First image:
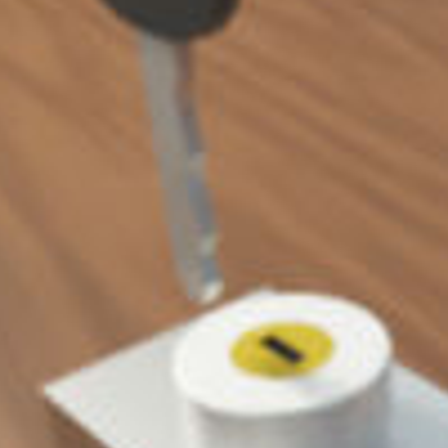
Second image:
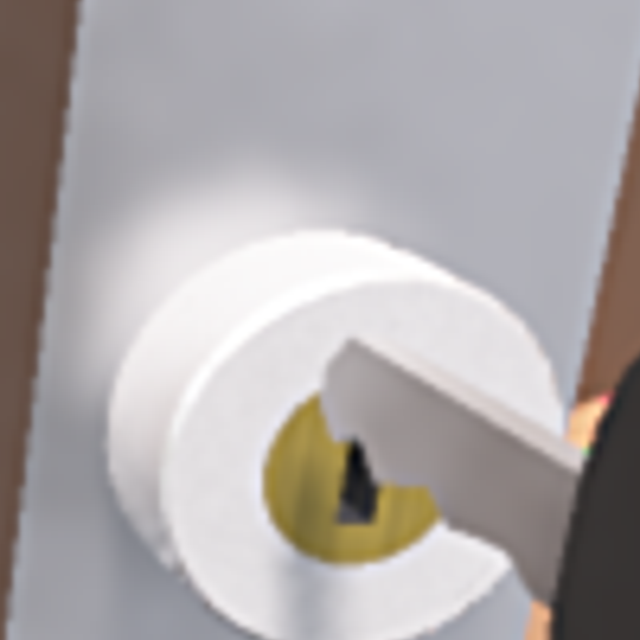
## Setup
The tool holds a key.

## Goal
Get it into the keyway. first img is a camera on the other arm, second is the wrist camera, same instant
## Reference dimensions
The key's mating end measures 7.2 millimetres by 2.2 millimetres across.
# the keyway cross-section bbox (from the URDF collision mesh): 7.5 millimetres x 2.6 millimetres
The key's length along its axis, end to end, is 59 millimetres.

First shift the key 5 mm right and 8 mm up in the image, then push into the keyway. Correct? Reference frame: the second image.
No. That move goes the wrong way. Move the key 5 mm right and 8 mm down in the image. Then slide it straight in.
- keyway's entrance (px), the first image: (282, 349)
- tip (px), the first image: (204, 297)
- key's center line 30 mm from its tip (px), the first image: (165, 47)
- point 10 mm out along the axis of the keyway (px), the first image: (274, 276)
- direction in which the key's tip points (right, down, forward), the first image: [0.03, 0.81, 0.58]
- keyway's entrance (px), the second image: (363, 470)
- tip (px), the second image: (340, 382)
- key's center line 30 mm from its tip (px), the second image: (578, 538)
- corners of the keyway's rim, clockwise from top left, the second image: (353, 414), (393, 414), (373, 525), (334, 525)
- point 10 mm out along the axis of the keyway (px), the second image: (428, 518)
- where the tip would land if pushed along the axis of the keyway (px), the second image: (301, 356)
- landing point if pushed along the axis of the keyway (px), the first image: (211, 342)
